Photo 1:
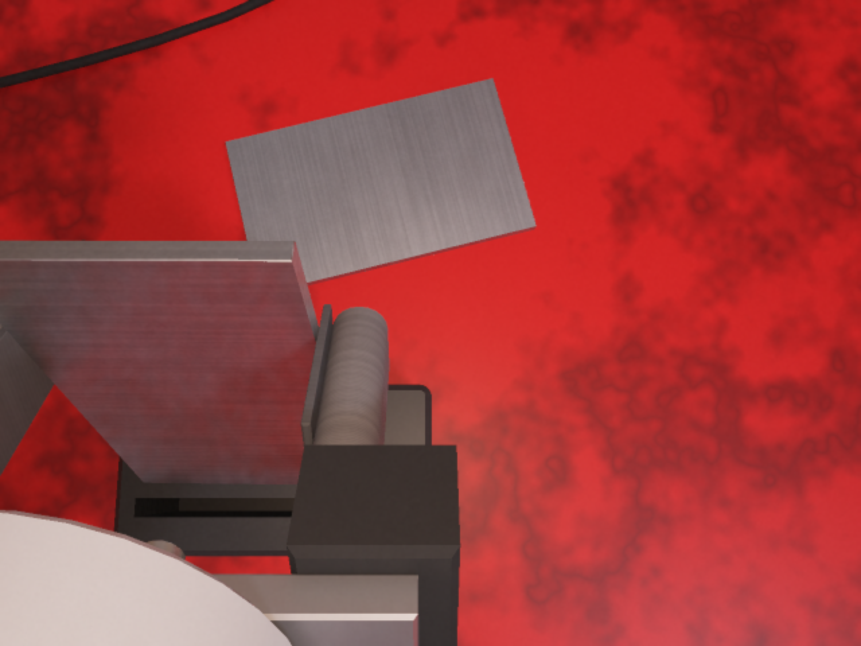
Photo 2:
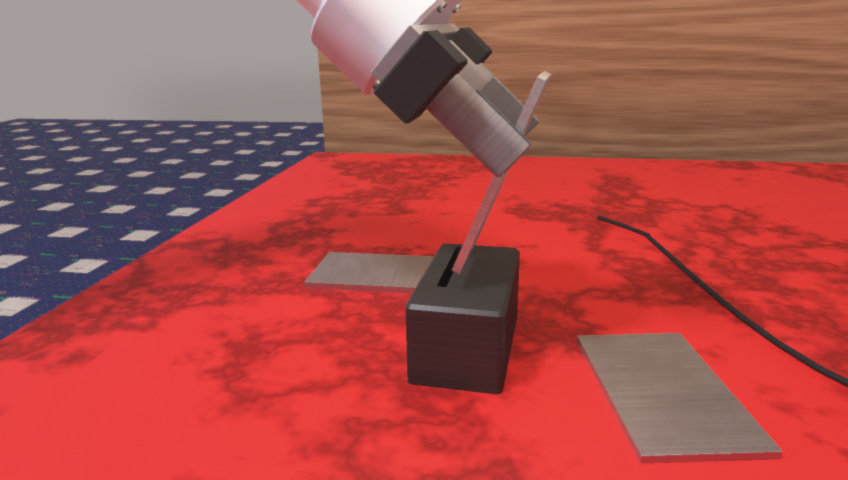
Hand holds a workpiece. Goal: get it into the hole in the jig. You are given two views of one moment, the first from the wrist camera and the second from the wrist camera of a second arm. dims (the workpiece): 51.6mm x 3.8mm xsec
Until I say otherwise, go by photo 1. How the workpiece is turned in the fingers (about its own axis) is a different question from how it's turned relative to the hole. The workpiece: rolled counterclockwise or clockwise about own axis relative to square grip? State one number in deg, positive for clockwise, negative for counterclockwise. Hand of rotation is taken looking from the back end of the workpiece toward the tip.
1.4
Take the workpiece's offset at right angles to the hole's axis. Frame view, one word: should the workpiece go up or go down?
down
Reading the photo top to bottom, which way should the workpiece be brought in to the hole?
Toward the bottom
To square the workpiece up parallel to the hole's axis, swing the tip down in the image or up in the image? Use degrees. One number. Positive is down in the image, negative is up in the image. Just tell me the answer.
-21.8
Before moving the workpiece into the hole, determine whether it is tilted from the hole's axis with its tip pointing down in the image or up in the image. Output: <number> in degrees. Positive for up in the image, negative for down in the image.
-21.8
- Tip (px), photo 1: (251, 477)
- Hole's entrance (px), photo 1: (240, 507)
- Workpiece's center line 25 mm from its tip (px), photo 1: (225, 433)
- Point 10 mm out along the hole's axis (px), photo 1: (230, 509)
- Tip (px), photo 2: (465, 253)
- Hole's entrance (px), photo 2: (451, 265)
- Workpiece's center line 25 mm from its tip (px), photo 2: (486, 207)
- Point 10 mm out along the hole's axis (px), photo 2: (451, 246)
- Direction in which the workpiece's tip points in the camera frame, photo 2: [-0.36, 0.86, 0.37]
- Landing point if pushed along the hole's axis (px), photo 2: (465, 269)
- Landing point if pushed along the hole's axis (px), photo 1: (258, 476)
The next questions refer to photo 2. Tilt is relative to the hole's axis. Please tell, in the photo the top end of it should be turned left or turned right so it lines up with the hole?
left
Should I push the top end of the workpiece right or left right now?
Left
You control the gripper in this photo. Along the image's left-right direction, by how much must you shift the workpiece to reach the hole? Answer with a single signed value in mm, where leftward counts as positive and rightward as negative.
+6.6 mm
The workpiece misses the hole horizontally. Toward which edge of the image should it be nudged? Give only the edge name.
left
